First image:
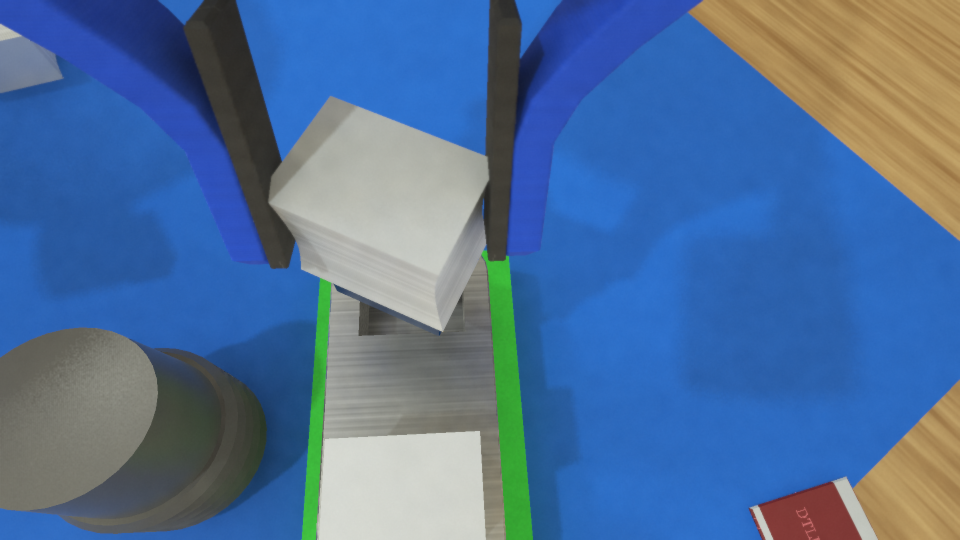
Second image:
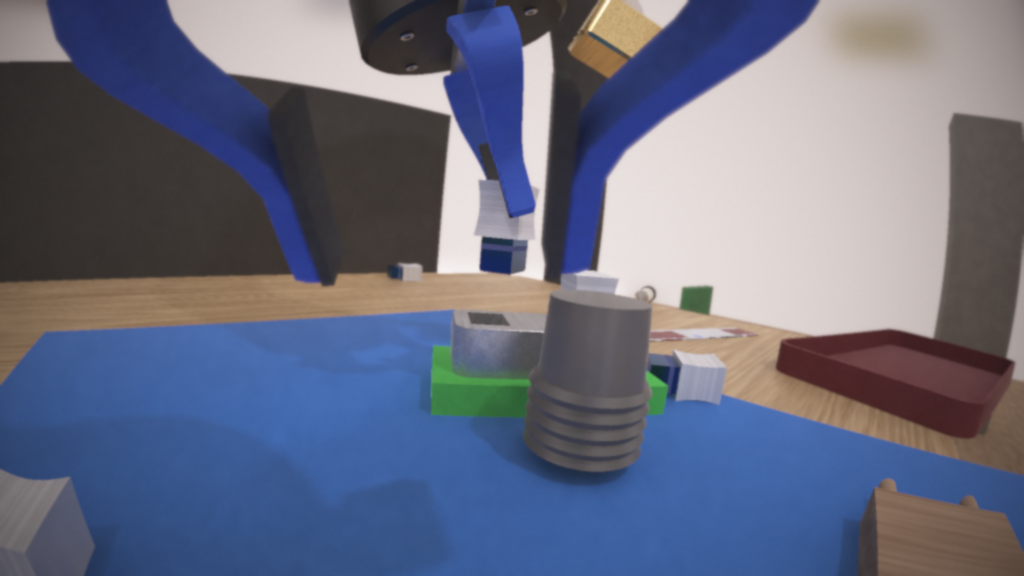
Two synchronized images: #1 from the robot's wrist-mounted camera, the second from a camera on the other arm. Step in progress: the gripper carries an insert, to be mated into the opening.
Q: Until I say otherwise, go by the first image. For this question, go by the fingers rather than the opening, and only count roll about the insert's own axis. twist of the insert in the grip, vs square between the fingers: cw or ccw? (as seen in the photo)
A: cw

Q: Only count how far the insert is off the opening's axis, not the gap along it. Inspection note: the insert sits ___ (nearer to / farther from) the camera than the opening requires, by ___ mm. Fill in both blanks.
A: Nearer to, 4 mm

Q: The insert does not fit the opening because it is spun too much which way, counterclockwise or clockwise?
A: clockwise

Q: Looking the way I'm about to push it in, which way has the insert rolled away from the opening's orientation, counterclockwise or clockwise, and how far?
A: Clockwise, 27°.

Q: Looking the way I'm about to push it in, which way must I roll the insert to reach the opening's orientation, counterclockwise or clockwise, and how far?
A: Counterclockwise, 27°.
